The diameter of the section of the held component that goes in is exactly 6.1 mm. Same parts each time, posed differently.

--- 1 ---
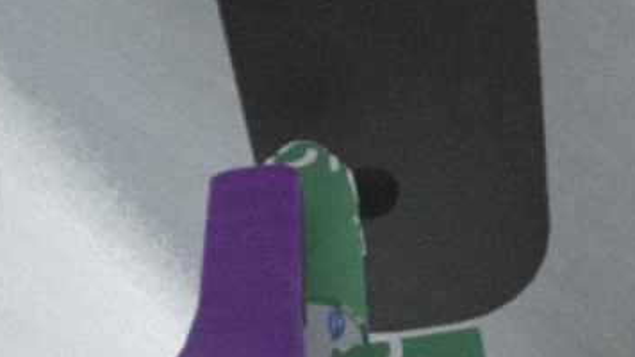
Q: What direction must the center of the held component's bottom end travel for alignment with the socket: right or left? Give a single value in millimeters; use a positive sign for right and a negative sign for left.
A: 6.6
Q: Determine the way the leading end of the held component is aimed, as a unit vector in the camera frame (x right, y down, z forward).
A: [-0.04, -0.63, 0.77]

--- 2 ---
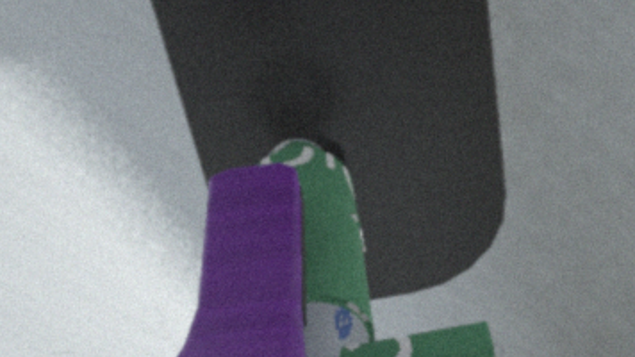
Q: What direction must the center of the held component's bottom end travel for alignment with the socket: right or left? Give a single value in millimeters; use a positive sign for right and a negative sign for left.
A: 1.6
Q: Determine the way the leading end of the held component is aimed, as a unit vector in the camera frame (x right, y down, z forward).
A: [-0.08, -0.64, 0.77]
